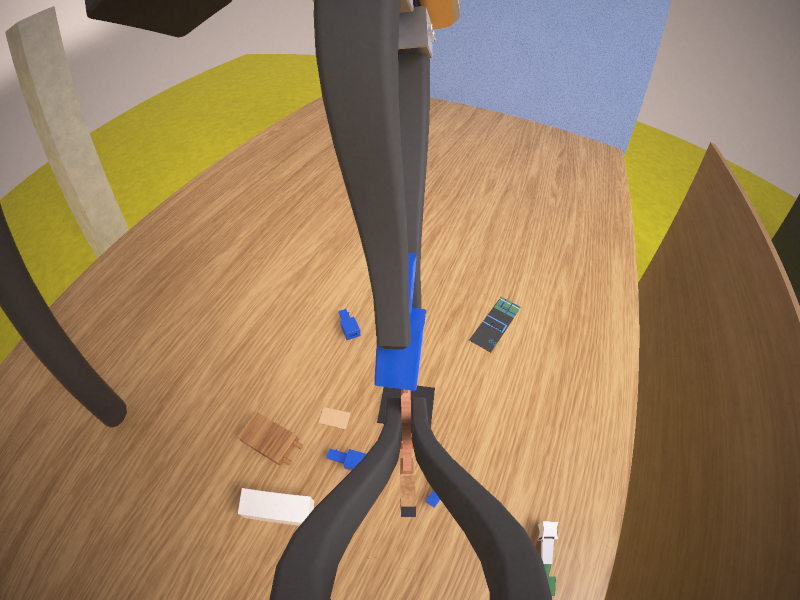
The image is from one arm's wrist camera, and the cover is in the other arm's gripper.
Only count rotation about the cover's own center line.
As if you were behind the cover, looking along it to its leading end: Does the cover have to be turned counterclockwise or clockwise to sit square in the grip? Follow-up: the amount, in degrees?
Clockwise, 3°
